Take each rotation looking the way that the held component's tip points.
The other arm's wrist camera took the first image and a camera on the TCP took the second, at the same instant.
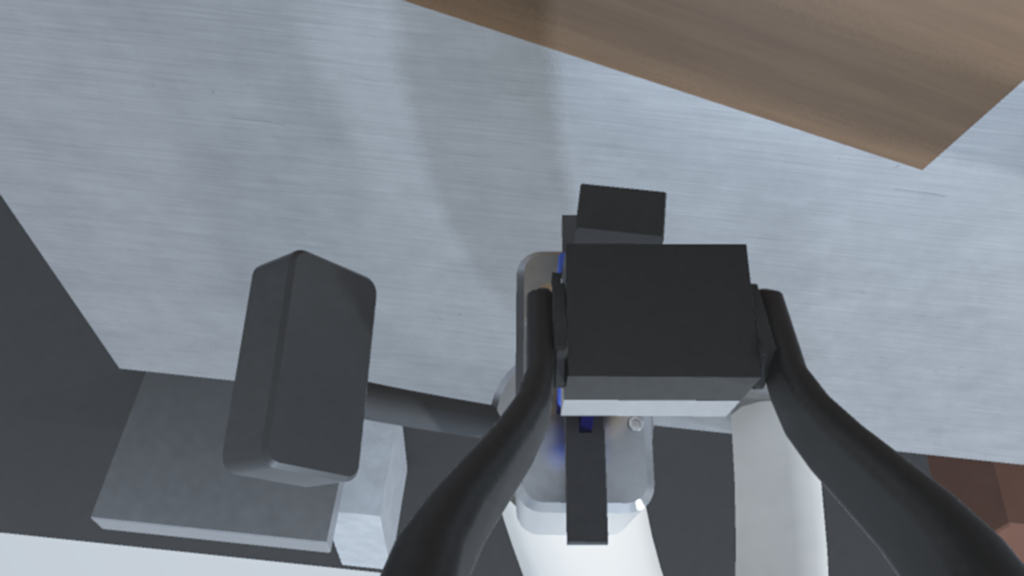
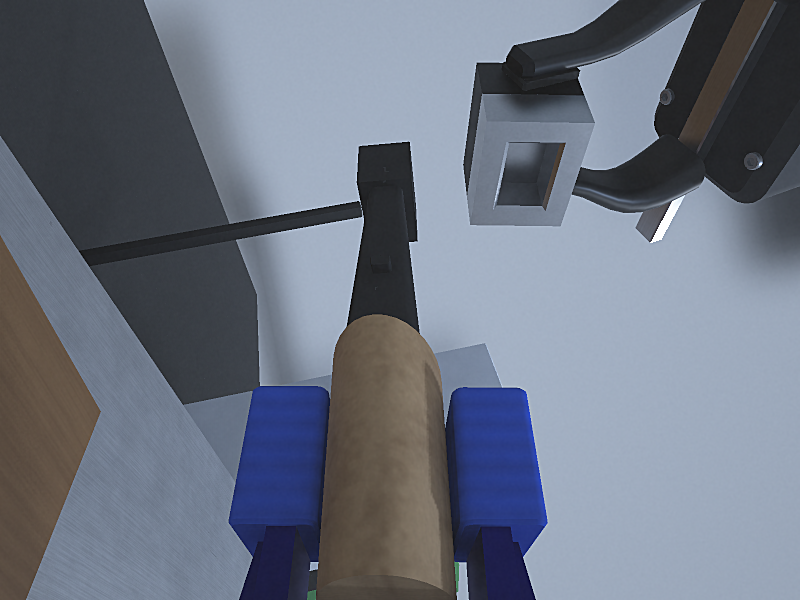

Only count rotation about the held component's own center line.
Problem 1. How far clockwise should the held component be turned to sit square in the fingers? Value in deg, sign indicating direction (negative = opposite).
6.6
